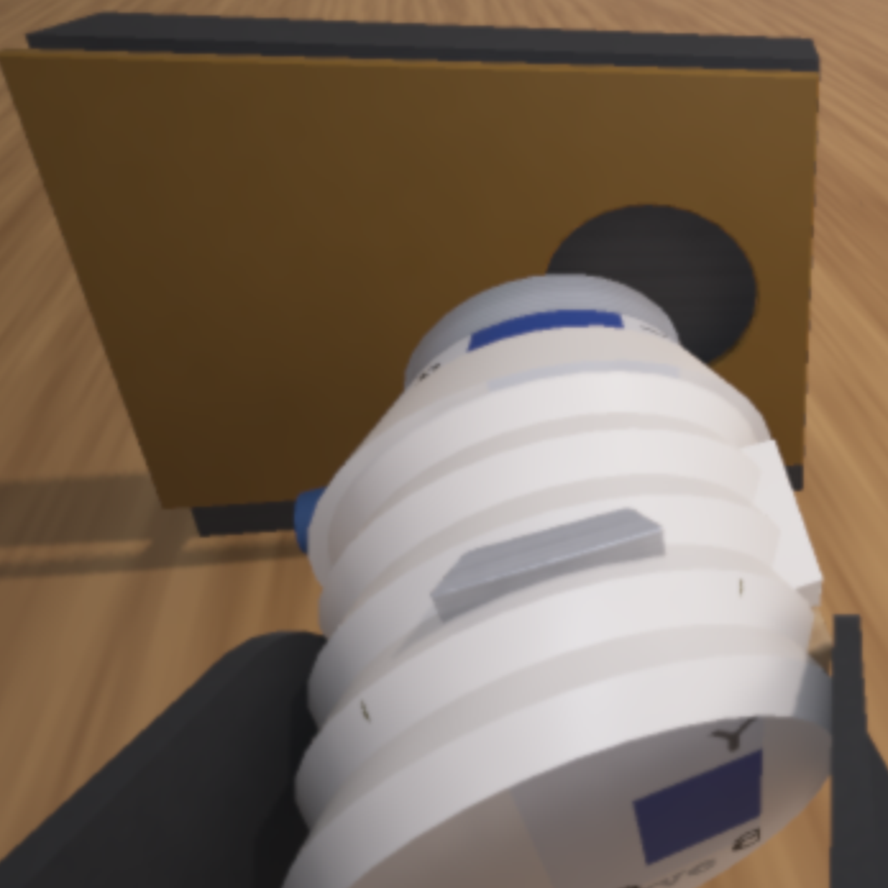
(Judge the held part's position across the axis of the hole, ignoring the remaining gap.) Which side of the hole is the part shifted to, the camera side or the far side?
The camera side, 9 mm.
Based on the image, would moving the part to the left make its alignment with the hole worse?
Yes
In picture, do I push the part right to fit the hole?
Yes
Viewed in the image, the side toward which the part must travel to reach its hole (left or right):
Right
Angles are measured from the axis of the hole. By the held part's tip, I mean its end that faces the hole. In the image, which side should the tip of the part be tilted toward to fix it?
Right
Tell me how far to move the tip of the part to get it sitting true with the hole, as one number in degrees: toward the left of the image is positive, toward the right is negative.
-16.0°
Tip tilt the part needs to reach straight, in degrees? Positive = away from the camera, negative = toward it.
+9.2°
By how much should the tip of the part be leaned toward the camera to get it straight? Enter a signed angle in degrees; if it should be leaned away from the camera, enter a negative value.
-9.2°
